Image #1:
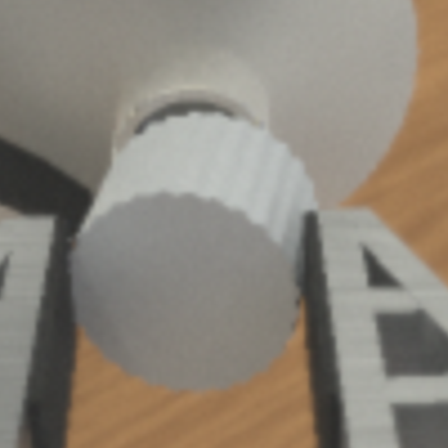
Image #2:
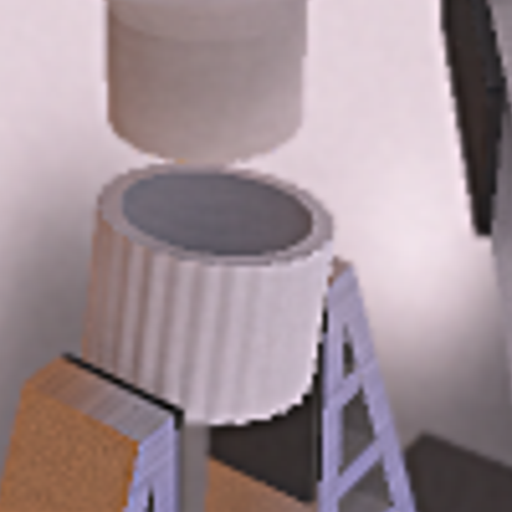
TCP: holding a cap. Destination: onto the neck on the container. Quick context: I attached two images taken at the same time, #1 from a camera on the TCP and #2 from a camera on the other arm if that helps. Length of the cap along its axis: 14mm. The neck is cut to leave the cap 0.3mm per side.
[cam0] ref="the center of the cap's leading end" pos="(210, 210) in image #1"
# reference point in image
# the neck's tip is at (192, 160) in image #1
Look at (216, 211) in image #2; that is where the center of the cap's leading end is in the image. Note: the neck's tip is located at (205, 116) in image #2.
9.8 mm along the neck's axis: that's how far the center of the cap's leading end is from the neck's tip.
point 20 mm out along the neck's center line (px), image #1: (190, 266)
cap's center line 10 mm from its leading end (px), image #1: (191, 268)
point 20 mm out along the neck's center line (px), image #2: (206, 323)
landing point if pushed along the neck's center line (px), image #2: (216, 106)
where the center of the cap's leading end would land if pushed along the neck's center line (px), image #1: (210, 161)

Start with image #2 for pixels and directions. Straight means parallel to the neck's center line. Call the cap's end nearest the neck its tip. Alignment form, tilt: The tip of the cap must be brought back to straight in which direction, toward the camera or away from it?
The tip must be brought back 7° toward the camera.

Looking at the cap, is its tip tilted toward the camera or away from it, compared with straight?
away

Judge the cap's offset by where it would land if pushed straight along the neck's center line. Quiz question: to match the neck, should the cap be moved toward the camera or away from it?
Toward it

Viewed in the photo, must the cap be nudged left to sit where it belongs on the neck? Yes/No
Yes

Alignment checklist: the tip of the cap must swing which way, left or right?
left
